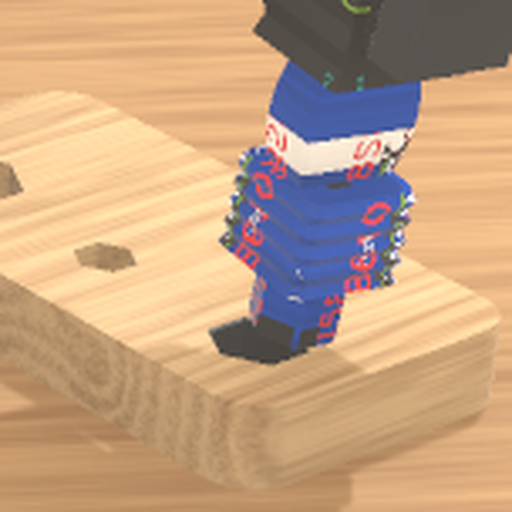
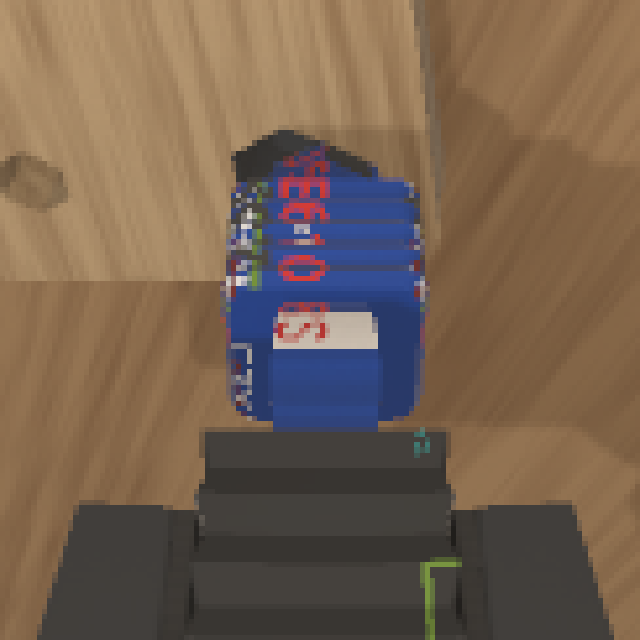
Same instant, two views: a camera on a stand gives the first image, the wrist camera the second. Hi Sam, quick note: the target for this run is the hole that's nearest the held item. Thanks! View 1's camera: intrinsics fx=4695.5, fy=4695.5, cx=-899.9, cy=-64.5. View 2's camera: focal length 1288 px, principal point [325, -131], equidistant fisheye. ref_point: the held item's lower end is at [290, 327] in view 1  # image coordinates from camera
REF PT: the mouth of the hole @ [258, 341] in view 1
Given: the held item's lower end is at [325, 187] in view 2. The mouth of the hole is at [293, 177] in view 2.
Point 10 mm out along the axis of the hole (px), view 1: [264, 279]
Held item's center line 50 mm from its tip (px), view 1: [366, 19]
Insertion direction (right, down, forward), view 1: [0.00, 0.92, 0.40]
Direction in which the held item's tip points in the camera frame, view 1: [-0.10, 0.89, 0.45]
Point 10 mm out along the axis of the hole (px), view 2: [282, 239]
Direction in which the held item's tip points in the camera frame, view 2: [0.00, -0.41, 0.91]
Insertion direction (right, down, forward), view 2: [0.10, -0.47, 0.88]
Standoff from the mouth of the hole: 3.6 mm
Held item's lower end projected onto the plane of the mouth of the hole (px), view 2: [328, 165]
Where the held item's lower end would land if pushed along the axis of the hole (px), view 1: [287, 349]

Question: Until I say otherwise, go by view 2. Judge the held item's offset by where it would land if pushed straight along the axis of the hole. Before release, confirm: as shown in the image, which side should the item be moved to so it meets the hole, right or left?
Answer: Left

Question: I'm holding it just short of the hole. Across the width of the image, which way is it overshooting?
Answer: To the right.

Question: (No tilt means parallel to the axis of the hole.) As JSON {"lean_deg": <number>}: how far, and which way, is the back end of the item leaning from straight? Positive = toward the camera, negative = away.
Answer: {"lean_deg": 5}

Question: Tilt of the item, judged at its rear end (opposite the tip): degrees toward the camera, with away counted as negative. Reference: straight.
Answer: 5°

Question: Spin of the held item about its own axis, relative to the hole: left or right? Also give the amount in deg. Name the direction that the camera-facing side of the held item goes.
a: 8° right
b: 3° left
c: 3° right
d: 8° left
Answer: a

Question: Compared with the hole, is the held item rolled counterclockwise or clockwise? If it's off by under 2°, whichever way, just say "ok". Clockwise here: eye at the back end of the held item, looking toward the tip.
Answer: Clockwise

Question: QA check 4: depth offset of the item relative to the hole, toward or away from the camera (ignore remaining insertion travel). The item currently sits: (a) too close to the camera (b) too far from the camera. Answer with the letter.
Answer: a

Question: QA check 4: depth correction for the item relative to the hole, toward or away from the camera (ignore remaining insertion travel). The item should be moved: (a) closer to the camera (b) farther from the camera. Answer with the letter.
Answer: b

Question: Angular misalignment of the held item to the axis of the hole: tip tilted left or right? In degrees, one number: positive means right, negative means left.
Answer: -5
